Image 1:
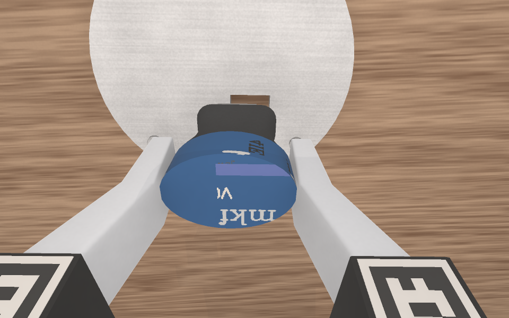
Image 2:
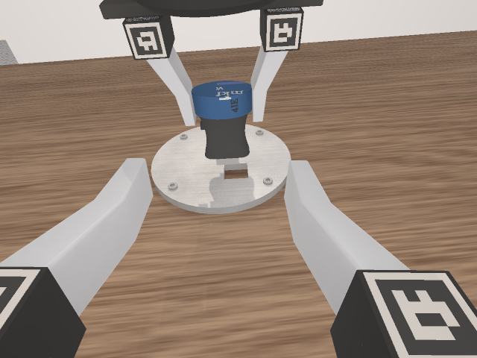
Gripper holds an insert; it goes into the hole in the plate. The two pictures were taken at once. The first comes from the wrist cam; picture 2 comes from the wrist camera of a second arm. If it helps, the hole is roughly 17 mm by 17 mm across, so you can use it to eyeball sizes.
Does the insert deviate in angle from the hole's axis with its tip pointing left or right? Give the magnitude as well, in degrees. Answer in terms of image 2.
0.2° right
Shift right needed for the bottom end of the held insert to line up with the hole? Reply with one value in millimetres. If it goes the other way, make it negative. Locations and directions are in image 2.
4.9
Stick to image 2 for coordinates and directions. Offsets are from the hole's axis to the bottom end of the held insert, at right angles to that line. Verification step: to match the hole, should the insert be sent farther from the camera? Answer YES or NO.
NO
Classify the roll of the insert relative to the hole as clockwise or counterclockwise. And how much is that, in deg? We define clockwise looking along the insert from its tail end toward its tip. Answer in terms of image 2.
0.0°
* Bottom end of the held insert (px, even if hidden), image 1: [237, 121]
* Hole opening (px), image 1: [249, 114]
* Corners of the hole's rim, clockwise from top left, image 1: [230, 94], [270, 95], [268, 132], [230, 131]
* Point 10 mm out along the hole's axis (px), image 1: [249, 122]
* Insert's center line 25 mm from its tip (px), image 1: [234, 149]
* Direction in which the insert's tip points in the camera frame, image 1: [0.00, -0.49, 0.87]
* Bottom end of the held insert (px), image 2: [227, 158]
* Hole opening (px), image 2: [235, 170]
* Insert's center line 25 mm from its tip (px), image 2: [225, 126]
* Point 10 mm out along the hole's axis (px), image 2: [235, 159]
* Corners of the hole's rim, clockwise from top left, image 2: [224, 164], [247, 163], [248, 177], [224, 179]
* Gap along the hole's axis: 10.9 mm
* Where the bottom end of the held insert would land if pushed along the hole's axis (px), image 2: [229, 170]
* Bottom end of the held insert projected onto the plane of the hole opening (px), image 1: [238, 111]
